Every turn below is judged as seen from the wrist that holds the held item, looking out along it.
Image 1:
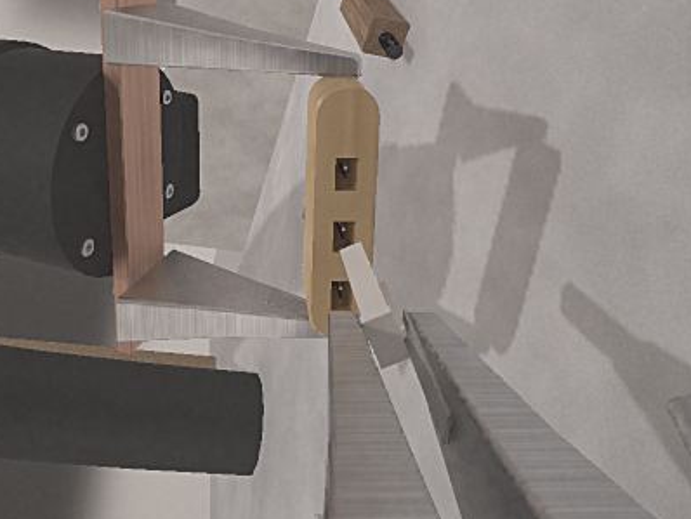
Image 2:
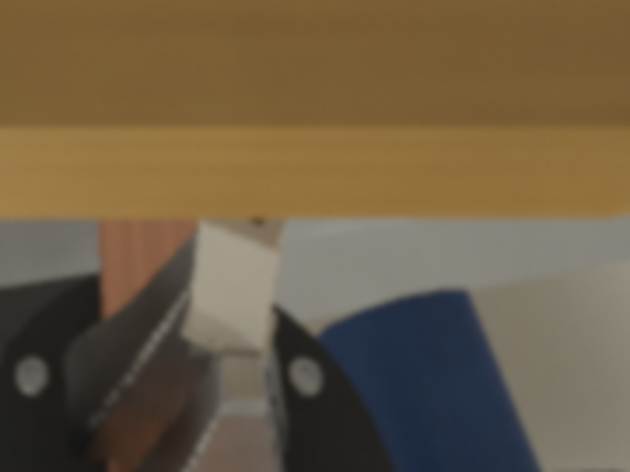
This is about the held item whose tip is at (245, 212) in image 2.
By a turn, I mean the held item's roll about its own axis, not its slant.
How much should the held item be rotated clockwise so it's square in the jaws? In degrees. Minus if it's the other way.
+23.5
